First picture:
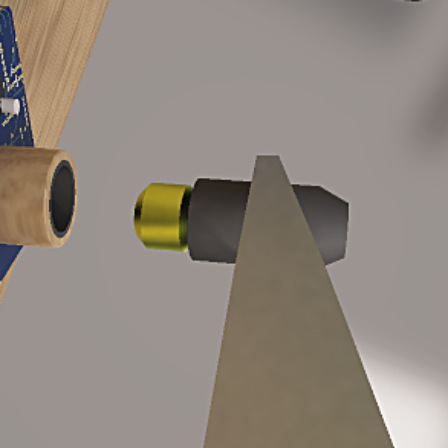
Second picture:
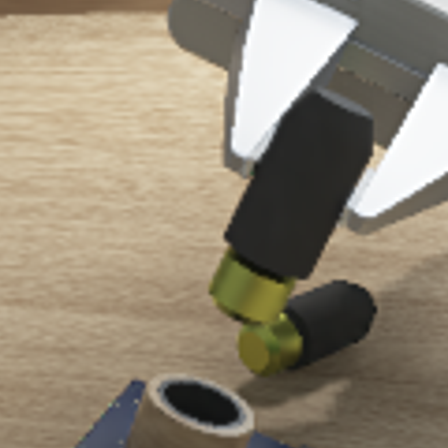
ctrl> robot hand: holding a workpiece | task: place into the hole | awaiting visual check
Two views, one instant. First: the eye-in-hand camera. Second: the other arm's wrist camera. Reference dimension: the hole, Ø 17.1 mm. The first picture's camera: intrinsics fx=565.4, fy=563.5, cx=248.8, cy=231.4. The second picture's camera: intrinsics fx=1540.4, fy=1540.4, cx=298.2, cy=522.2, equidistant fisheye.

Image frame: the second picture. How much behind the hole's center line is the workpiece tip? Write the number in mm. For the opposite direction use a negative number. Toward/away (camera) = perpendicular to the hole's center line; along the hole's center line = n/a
+4.2
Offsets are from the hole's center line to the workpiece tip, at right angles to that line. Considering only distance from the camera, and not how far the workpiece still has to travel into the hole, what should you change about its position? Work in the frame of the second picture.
Move it closer to the camera
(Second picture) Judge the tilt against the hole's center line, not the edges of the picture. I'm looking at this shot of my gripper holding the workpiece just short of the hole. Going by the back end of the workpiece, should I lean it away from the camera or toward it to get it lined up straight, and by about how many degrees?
Toward the camera, 6°
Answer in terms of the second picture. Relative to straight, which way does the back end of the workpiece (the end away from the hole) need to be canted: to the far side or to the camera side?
Camera side
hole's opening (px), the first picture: [63, 199]
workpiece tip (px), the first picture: [141, 215]
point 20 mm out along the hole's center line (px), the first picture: [142, 205]
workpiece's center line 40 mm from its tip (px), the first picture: [304, 227]
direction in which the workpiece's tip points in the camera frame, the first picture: [-0.99, -0.08, 0.12]
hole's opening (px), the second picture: [201, 403]
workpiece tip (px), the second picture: [238, 313]
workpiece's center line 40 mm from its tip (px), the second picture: [322, 145]
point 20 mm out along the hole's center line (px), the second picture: [232, 322]
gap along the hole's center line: 20.7 mm
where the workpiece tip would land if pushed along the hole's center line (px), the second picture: [206, 395]
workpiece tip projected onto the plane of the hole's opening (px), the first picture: [57, 208]
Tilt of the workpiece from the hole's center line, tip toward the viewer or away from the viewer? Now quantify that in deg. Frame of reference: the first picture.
away, 8 degrees
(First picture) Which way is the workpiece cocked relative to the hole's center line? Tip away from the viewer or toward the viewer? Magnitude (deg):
away, 8 degrees
